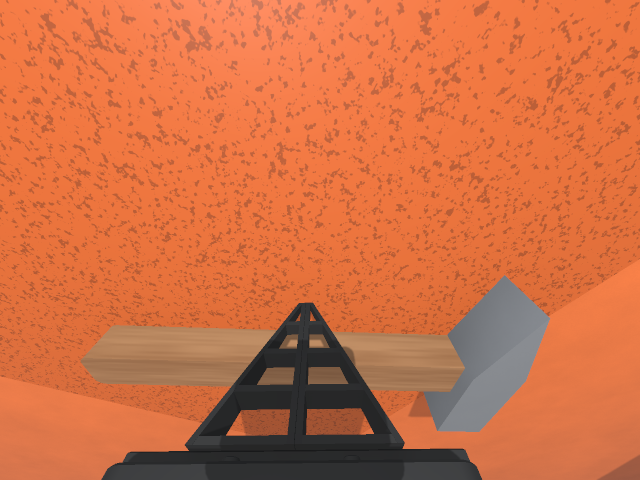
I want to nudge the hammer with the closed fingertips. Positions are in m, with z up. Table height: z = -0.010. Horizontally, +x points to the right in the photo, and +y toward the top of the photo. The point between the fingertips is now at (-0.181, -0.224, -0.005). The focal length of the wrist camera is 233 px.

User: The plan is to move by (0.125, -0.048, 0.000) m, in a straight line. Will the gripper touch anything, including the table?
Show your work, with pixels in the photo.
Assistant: Path of the gripper's tip: (306, 305) to (494, 355)
Height above the table: 0.005 m to 0.005 m
After 0.074 m, a finger hits the hammer at (407, 366).
Answer: Yes.

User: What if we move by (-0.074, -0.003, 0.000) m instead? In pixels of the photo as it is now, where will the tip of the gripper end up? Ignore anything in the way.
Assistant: (176, 309)

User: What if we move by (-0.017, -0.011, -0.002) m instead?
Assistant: (278, 316)

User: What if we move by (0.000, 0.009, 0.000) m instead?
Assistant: (305, 294)
